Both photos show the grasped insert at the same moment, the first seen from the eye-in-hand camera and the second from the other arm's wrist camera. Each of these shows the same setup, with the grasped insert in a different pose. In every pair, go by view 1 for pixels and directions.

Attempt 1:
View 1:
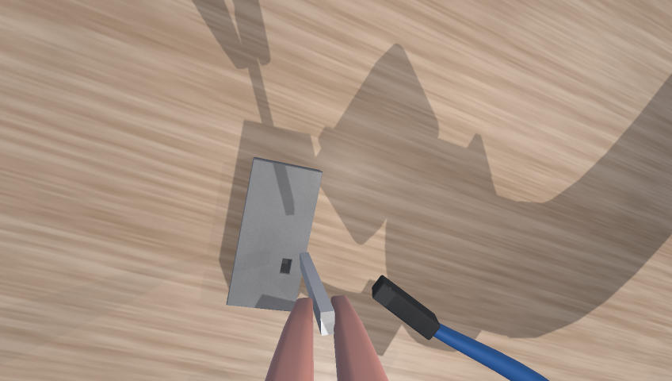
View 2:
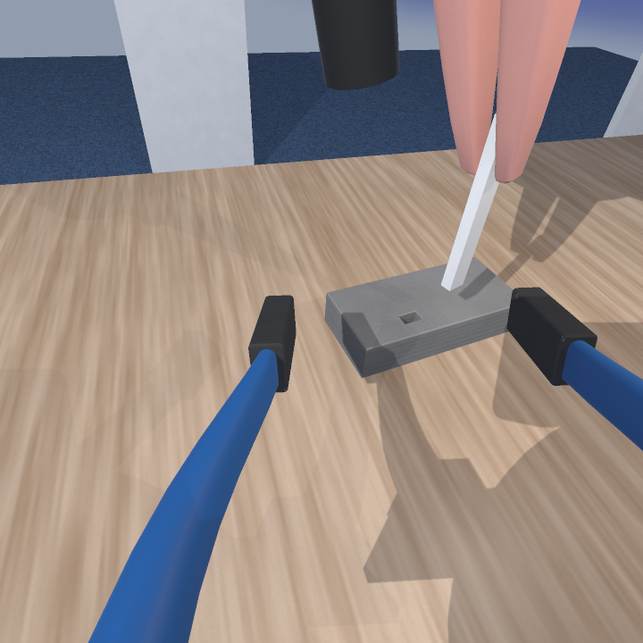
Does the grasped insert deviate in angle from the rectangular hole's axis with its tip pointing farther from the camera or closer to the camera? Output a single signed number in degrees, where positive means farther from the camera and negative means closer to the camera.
1
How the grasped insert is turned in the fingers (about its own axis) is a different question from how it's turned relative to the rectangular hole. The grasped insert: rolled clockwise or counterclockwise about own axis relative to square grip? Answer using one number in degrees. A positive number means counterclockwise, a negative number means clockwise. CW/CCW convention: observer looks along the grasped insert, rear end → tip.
-1
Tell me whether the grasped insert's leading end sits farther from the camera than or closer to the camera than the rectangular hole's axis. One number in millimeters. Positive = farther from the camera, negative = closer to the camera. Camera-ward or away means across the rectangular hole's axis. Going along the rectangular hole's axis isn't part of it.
-7.4
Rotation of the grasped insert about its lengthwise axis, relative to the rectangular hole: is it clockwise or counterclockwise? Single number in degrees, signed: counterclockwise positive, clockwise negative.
13
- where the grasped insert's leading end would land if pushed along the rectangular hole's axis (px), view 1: (300, 248)
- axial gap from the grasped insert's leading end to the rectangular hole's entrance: 17.7 mm

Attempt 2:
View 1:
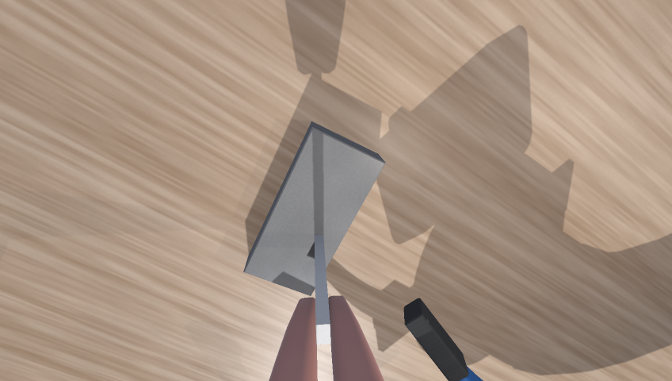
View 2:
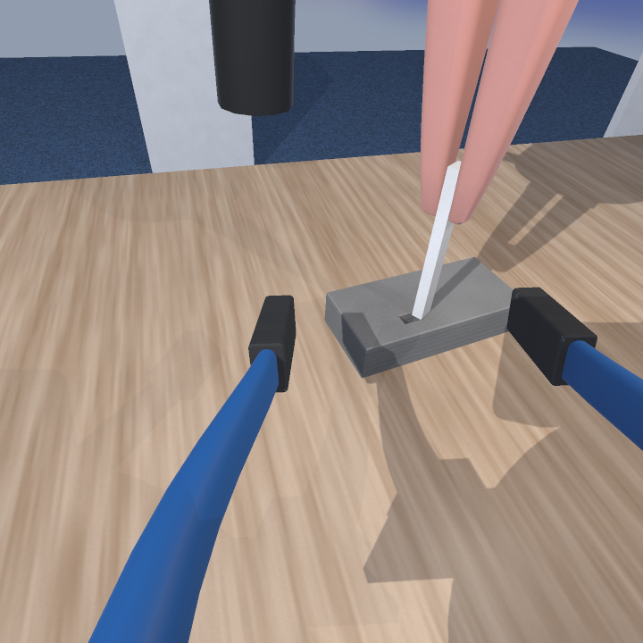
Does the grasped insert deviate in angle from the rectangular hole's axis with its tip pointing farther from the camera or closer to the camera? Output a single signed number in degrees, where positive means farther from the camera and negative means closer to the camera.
2
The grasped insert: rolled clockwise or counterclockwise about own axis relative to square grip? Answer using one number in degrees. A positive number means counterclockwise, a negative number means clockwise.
0
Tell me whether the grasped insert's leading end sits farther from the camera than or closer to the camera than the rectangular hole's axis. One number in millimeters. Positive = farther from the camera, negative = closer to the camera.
-4.6
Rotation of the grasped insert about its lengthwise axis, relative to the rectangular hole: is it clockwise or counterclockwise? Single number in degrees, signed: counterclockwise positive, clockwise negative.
28
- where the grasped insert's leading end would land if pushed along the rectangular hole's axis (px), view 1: (319, 241)
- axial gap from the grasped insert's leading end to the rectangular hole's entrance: 0.3 mm

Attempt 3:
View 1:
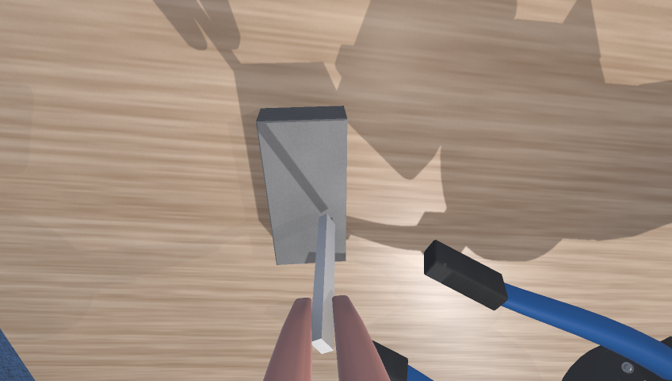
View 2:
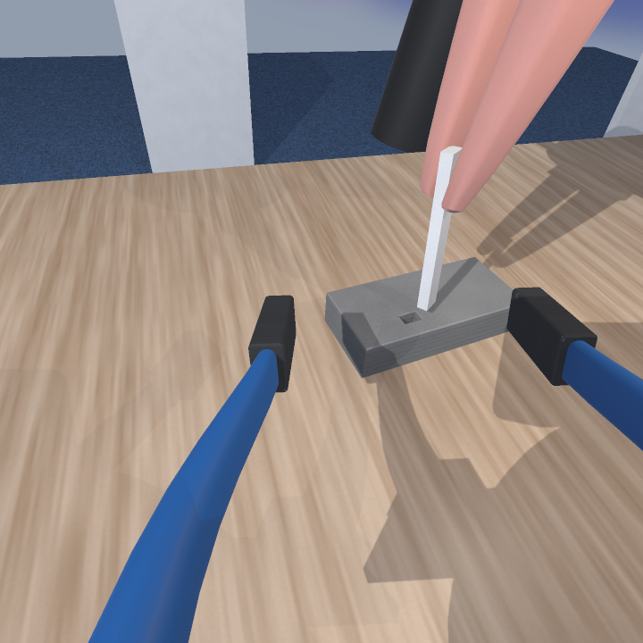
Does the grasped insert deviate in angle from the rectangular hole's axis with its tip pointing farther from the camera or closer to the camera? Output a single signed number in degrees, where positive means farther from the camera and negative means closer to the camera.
-2
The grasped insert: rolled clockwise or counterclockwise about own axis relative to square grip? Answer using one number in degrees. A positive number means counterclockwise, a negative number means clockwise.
29
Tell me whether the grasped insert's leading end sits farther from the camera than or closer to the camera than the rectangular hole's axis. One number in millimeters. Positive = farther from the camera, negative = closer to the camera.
-6.2
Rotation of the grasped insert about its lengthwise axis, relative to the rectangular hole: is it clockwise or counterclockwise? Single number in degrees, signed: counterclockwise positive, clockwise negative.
29
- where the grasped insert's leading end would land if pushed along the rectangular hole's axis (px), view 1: (326, 214)
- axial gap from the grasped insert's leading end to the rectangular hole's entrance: 4.8 mm

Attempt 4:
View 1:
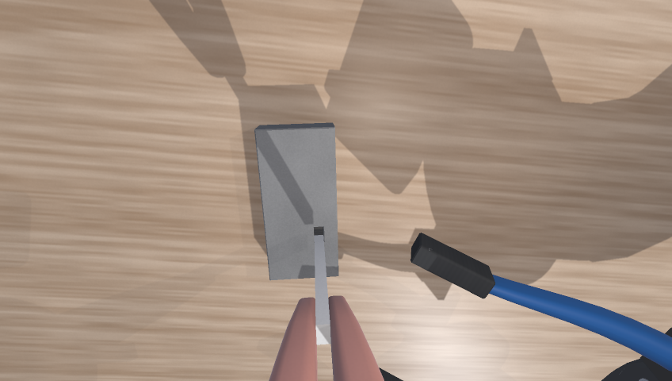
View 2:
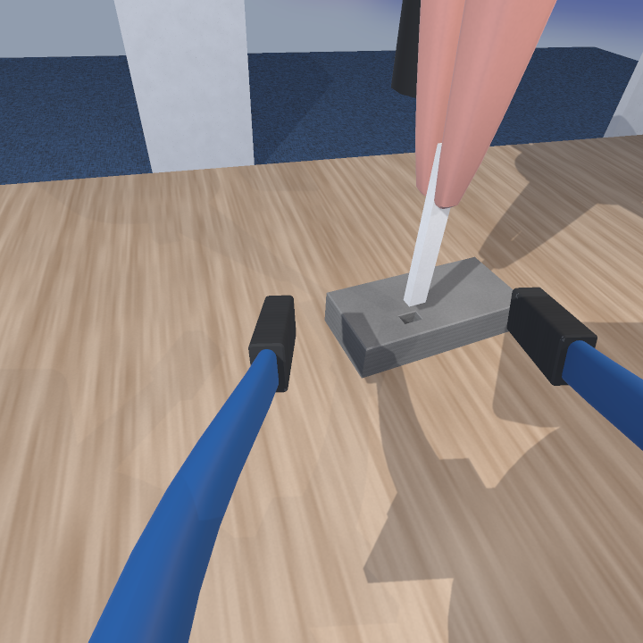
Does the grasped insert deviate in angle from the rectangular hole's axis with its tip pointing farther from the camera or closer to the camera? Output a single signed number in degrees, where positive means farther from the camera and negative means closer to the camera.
0
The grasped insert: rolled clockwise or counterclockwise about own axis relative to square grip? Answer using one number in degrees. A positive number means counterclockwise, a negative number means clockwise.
0
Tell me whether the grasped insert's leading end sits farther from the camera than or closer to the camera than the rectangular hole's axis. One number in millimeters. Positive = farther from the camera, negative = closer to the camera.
0.0
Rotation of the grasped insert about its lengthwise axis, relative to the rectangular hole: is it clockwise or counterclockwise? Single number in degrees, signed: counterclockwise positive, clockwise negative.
0
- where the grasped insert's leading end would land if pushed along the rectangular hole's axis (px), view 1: (318, 234)
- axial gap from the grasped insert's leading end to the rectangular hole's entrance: 8.3 mm

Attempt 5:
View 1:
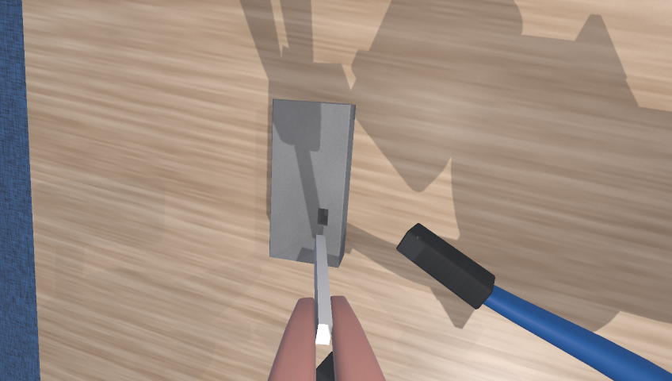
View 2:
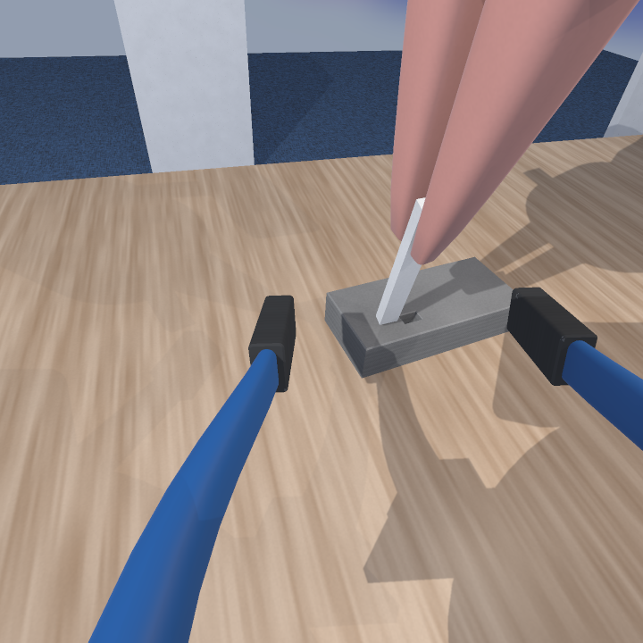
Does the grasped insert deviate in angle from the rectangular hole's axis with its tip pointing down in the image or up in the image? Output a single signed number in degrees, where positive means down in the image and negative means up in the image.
-6
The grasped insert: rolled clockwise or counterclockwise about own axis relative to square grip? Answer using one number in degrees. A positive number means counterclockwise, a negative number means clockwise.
-10
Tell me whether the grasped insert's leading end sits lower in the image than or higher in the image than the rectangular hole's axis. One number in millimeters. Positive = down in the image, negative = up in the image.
11.5
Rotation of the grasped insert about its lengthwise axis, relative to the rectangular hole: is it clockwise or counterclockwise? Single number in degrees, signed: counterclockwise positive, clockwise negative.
-5
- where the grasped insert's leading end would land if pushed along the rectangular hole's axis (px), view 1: (321, 239)
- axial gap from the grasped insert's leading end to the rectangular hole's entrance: 3.1 mm

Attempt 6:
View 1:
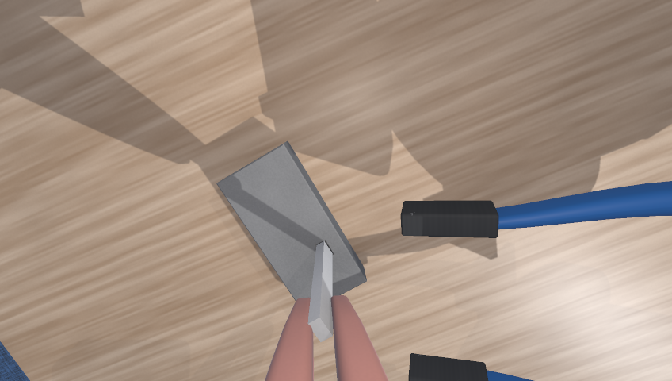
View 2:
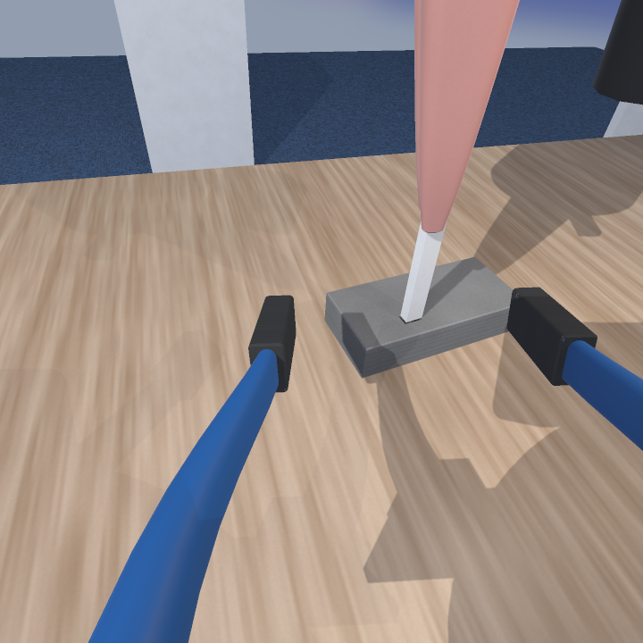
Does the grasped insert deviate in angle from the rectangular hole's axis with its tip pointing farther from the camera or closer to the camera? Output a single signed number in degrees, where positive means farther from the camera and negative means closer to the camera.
0
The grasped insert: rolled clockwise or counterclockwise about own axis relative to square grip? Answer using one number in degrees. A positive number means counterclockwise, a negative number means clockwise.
30
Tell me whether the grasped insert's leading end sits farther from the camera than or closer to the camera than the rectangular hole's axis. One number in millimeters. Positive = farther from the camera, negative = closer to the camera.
-0.2
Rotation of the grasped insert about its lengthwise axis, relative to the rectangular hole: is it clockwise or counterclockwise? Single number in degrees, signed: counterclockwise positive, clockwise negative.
2
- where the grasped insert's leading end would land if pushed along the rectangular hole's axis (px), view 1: (324, 249)
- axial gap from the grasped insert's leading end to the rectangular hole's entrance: 0.2 mm
